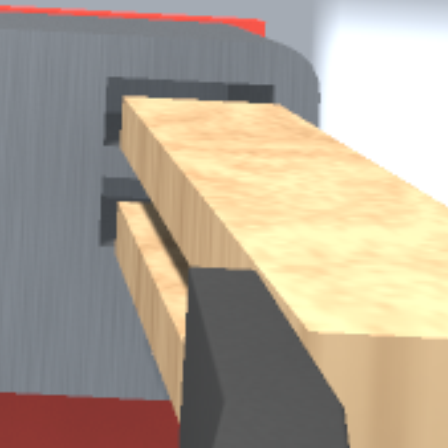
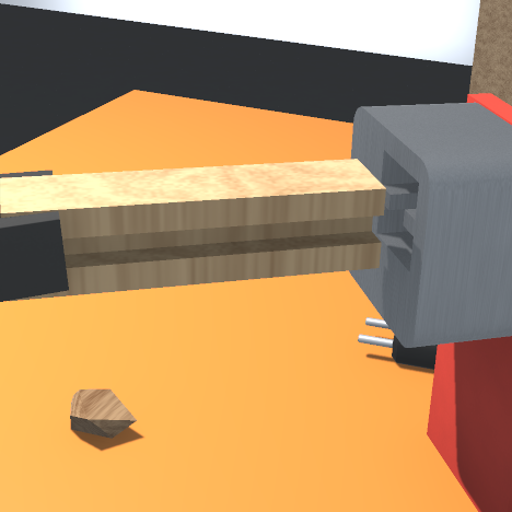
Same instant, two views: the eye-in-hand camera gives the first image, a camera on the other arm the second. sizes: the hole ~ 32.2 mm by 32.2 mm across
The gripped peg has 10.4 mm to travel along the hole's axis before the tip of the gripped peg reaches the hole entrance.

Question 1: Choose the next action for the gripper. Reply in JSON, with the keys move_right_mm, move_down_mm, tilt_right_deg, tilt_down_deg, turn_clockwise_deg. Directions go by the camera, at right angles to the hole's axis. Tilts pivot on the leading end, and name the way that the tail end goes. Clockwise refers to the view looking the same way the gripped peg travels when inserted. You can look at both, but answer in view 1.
{"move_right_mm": 0.0, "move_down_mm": -0.2, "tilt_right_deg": 0, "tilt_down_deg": 0, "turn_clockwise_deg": 0}

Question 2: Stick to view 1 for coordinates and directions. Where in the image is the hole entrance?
[187, 165]

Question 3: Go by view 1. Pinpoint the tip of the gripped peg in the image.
[197, 178]

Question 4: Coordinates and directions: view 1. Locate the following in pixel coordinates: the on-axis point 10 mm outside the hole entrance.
[196, 177]

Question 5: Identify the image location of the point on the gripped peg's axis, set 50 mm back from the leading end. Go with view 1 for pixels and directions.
[265, 261]

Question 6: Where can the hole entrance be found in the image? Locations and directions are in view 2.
[396, 209]

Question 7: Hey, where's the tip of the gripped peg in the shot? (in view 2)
[367, 212]

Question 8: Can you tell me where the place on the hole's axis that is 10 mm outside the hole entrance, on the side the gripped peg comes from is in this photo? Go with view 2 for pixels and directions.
[369, 211]

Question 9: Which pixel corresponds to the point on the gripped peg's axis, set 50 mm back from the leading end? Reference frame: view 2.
[222, 222]

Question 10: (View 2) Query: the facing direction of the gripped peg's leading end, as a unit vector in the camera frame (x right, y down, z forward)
[0.95, -0.08, 0.29]

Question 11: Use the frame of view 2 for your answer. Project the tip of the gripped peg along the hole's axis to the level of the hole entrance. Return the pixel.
[396, 210]

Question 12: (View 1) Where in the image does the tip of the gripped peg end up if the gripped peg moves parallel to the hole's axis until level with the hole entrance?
[187, 166]
